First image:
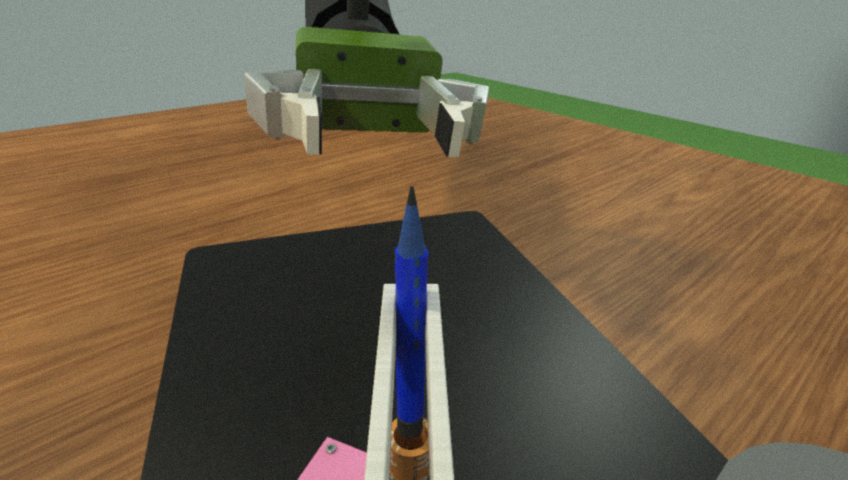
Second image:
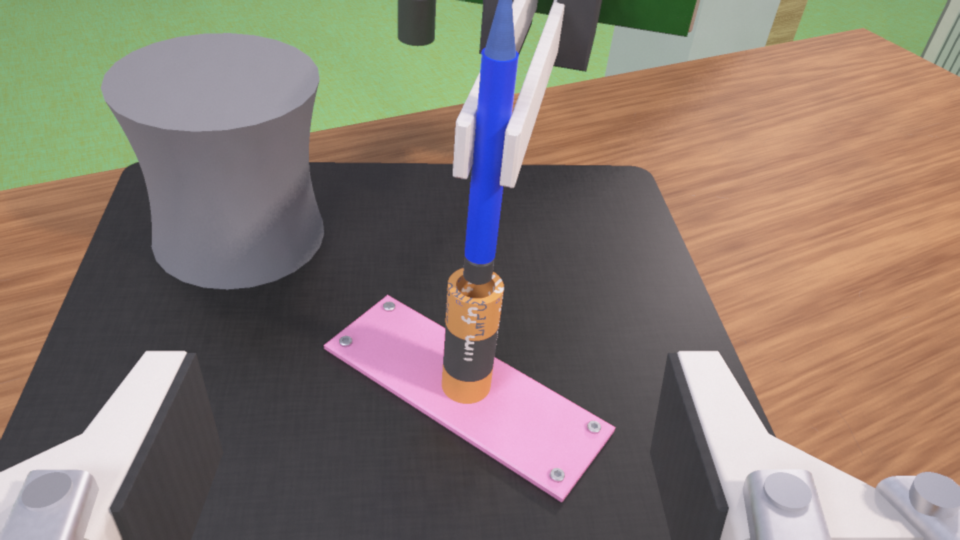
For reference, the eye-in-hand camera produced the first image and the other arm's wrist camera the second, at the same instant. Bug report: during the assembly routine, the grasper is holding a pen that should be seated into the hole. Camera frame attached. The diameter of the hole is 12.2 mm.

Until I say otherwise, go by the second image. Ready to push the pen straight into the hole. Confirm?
Yes. It's lined up and straight, so slide it straight in.
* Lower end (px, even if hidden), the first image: [410, 429]
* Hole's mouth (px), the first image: [410, 434]
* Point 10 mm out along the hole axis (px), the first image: [410, 415]
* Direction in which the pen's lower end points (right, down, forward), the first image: [-0.02, 0.87, 0.49]
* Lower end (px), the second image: [477, 277]
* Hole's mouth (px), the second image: [475, 285]
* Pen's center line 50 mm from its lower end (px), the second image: [491, 135]
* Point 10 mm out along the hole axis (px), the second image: [478, 260]
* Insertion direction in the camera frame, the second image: [-0.08, 0.75, 0.65]
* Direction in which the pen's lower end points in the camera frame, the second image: [-0.08, 0.75, 0.65]
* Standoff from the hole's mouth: 3.1 mm
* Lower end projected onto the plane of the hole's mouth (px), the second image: [476, 284]
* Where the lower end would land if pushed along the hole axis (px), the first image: [410, 435]
